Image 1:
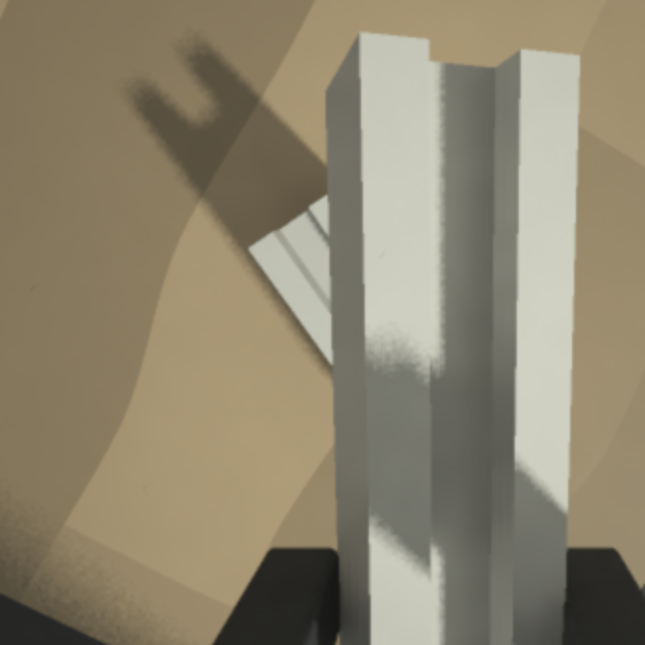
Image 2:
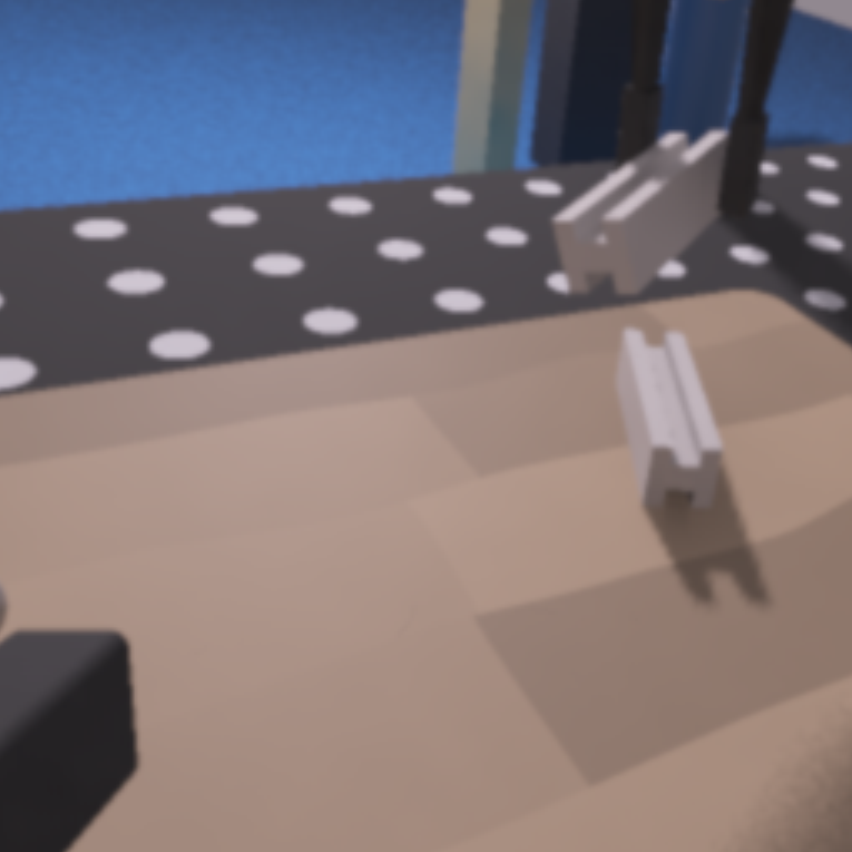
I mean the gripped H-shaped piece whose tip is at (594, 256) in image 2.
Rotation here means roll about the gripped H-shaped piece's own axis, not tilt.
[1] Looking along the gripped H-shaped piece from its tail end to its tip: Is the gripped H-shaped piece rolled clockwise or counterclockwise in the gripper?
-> clockwise
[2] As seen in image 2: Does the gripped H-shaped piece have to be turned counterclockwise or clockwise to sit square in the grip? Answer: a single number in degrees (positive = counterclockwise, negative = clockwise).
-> -18
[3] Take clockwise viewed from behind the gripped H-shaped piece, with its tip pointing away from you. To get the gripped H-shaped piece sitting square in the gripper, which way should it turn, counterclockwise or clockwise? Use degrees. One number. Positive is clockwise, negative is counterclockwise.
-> -18
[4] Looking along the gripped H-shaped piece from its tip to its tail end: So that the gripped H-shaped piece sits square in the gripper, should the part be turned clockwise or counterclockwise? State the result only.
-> clockwise
